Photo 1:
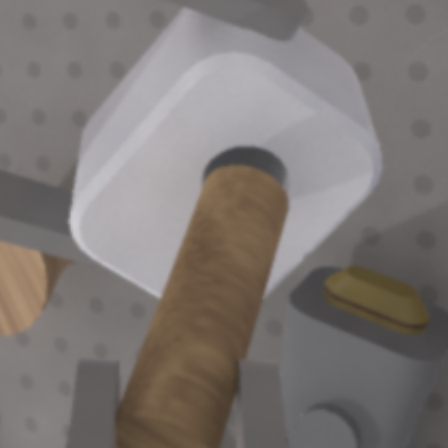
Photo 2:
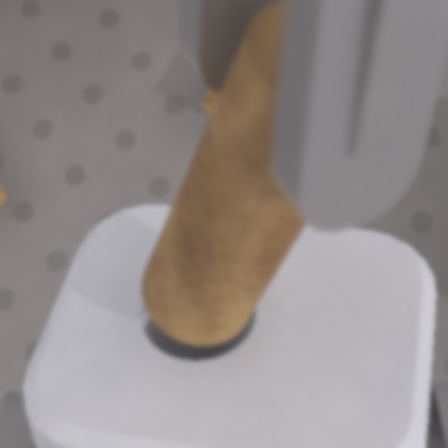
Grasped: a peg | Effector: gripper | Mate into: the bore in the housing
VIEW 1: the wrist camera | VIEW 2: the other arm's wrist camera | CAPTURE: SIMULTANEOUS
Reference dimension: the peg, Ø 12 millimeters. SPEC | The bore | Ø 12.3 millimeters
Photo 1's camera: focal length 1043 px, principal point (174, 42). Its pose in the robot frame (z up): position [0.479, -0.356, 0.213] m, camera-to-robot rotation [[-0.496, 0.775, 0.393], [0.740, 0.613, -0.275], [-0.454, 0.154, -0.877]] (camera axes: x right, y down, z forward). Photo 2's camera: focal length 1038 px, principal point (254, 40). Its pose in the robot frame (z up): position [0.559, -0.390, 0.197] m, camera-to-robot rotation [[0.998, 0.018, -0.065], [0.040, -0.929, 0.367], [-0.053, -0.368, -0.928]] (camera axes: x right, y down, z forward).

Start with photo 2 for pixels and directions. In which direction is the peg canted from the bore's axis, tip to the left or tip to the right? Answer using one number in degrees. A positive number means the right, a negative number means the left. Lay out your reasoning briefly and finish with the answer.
Tip at (197, 291)
20 mm back along its center line: (251, 186)
If it were straight, that would be at (184, 152)
The difference has a component of 62.8 px to the right
At about 10.87 px/mm, that's 62.8 / 10.87 = 5.8 mm
Its back end leans asin(5.8 / 20) = 17° that way, so its tip points to the left
=> -17
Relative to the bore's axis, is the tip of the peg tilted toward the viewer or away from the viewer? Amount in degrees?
Away, 12 degrees
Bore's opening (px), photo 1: (245, 182)
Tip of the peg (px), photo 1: (246, 197)
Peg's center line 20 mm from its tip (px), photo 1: (207, 313)
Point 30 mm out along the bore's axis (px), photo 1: (260, 333)
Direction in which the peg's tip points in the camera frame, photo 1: [0.29, -0.60, 0.74]
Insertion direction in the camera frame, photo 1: [0.00, -0.45, 0.89]
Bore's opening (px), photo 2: (198, 312)
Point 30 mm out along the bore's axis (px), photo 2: (179, 98)
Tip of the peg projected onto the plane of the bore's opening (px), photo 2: (199, 312)
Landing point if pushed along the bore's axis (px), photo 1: (244, 182)
